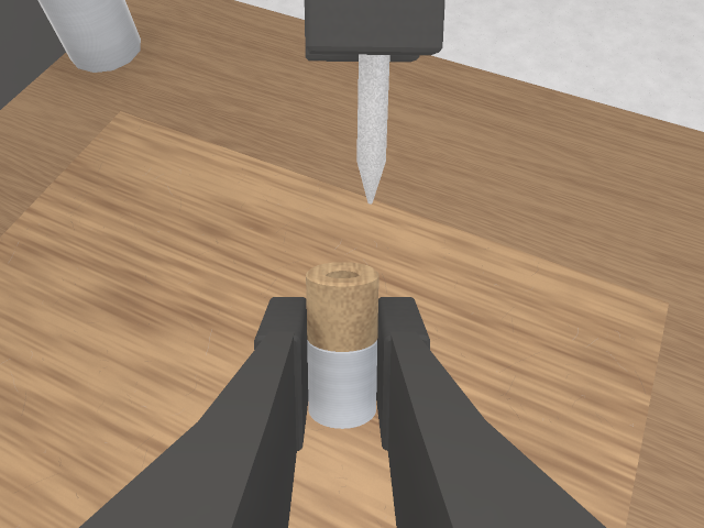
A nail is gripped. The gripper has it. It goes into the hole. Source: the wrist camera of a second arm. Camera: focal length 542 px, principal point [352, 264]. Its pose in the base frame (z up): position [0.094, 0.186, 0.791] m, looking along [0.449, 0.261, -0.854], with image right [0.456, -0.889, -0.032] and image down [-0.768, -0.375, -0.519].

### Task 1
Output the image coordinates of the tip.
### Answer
[370, 203]

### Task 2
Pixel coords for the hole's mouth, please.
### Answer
[342, 271]

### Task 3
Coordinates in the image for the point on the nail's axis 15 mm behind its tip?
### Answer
[372, 107]

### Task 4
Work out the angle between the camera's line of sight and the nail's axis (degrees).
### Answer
74.9

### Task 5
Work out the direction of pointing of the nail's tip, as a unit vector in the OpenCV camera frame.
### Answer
[-0.02, 0.93, 0.37]

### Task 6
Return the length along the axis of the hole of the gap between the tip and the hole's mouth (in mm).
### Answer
9.1

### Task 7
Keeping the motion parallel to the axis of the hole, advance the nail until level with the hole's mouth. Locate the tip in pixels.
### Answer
[369, 257]

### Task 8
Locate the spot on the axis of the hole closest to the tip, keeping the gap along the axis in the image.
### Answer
[342, 213]

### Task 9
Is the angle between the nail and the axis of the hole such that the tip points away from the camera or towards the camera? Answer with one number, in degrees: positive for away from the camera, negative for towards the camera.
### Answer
4.6

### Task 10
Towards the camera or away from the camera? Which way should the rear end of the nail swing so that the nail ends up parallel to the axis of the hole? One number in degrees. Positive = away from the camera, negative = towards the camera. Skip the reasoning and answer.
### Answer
4.6

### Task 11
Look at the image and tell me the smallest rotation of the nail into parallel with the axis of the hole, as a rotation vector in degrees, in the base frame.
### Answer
[-2, 4, 1]

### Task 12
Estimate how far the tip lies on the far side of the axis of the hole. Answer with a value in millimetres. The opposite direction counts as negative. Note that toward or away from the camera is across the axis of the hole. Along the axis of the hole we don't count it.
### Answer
8.1

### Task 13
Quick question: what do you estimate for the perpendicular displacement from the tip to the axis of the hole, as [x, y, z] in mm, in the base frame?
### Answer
[-7.2, 1.0, 5.5]

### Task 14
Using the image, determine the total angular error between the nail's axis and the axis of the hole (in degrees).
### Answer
4.6
